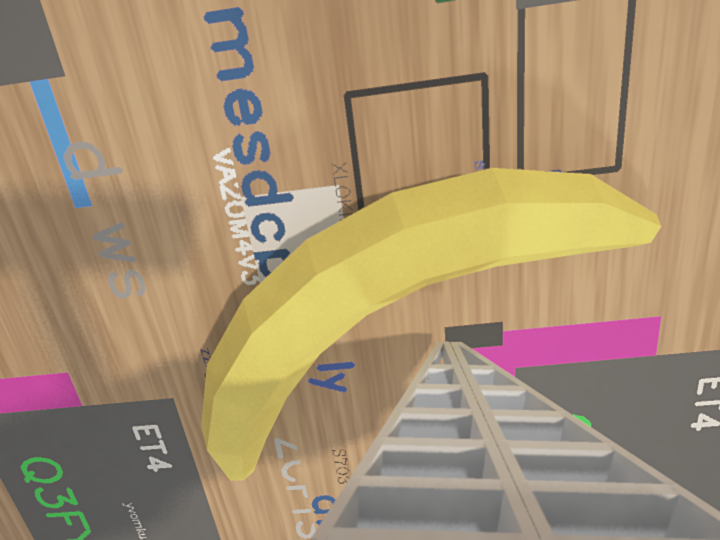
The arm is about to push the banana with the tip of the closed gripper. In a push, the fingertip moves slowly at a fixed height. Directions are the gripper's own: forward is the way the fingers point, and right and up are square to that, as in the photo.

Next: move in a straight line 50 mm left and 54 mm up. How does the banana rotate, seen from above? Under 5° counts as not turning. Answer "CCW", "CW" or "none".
CCW

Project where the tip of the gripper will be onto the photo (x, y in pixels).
(295, 189)

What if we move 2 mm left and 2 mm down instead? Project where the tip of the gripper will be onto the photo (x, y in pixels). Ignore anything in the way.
(442, 352)

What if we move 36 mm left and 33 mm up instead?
(344, 255)

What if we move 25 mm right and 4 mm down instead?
(520, 359)
